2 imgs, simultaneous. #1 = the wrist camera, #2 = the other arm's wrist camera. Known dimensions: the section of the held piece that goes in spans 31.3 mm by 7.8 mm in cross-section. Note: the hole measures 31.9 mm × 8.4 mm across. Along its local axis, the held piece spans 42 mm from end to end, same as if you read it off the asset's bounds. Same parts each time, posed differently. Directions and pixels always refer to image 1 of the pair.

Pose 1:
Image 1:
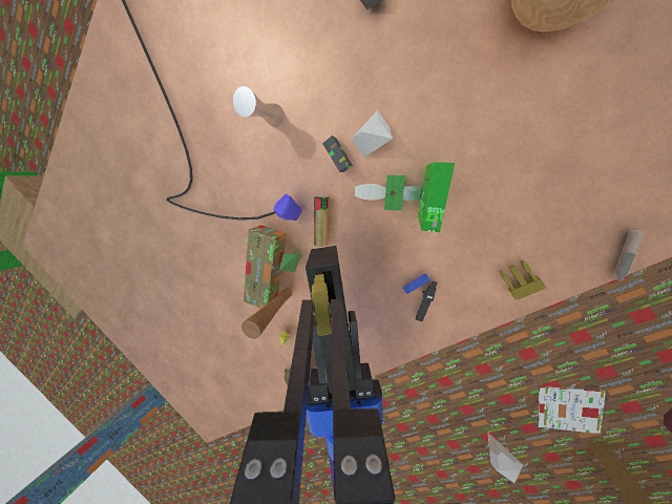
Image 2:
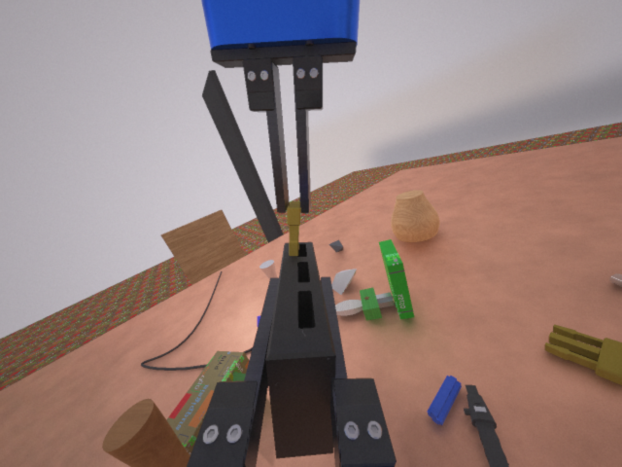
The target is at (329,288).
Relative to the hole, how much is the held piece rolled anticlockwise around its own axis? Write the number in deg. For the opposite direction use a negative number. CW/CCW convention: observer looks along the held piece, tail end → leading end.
-2
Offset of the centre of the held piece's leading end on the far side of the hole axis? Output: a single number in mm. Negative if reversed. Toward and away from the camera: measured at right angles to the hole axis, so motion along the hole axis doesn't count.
1.5
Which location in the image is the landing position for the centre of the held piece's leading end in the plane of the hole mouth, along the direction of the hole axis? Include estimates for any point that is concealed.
(321,289)
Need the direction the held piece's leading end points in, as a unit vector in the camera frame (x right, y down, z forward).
[-0.07, -0.24, 0.97]
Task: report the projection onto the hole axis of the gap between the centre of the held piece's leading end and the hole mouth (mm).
0.5 mm

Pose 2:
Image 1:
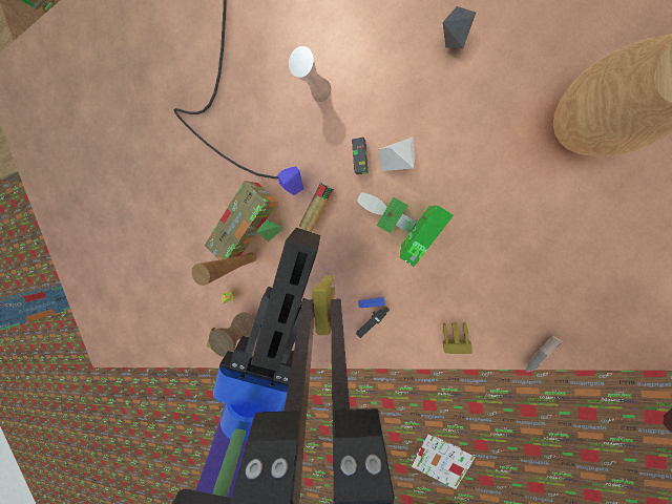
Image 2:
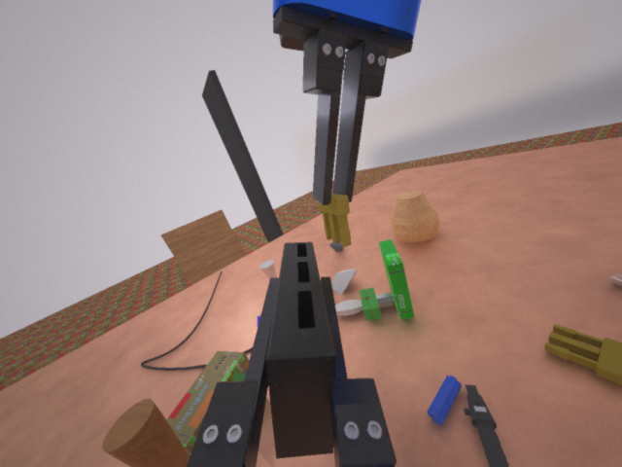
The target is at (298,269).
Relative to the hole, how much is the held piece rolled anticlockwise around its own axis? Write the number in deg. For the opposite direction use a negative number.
23
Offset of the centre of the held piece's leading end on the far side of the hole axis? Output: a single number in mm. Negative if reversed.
11.2
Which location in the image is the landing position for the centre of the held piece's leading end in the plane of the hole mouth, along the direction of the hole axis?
(330,286)
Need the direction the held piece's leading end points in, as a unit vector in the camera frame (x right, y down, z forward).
[0.14, -0.23, 0.96]
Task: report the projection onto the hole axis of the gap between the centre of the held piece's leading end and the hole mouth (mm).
8.9 mm
